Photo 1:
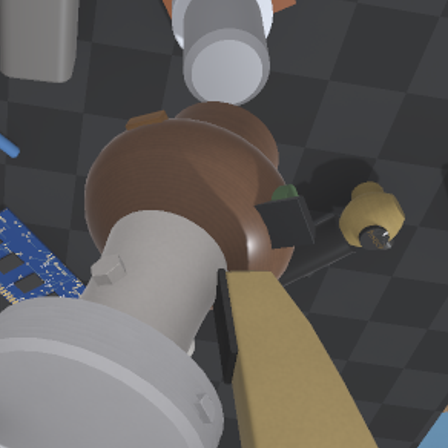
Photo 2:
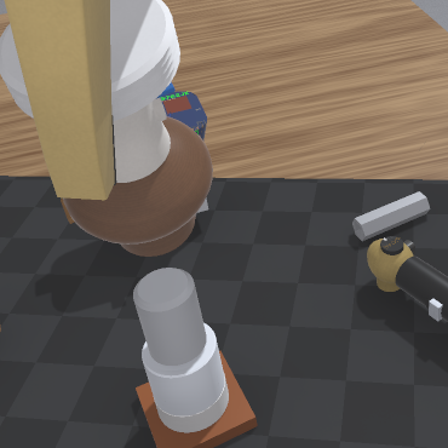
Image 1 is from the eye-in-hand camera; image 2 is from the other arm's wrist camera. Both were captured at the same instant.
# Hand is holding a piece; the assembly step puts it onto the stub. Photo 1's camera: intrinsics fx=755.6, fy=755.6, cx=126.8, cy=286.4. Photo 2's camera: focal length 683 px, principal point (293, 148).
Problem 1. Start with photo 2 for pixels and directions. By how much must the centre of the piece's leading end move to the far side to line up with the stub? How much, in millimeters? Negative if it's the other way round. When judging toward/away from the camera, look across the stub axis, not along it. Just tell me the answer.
3.4

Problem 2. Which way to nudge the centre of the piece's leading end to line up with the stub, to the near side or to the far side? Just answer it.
far side

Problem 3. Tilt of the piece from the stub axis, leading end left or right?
right

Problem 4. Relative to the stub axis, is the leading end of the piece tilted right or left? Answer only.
right

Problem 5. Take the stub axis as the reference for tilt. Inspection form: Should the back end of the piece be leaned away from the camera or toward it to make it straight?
The back end should be leaned 18° away from the camera.

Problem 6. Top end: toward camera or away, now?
toward

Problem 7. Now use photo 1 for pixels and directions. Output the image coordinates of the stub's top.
(226, 73)

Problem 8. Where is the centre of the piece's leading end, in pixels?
(220, 152)

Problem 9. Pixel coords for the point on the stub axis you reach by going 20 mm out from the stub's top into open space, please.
(230, 114)

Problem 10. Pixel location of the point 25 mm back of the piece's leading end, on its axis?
(186, 220)

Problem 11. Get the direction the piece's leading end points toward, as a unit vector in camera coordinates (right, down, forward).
[0.36, -0.67, 0.65]

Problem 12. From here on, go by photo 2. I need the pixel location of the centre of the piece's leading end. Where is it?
(155, 221)

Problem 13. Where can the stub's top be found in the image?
(162, 285)

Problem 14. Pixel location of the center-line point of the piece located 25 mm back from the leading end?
(137, 175)

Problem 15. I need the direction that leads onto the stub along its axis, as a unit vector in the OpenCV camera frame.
[0.09, 0.84, 0.54]

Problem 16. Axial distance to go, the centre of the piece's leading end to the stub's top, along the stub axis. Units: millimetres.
30.1 mm

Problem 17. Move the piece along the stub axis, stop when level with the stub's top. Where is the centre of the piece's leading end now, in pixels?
(172, 288)

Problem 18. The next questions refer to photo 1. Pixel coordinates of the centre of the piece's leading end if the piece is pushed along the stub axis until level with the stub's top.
(216, 87)

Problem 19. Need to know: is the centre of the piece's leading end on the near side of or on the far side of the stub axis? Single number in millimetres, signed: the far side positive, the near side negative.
3.5

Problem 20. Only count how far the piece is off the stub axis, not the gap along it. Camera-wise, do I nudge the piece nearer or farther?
nearer
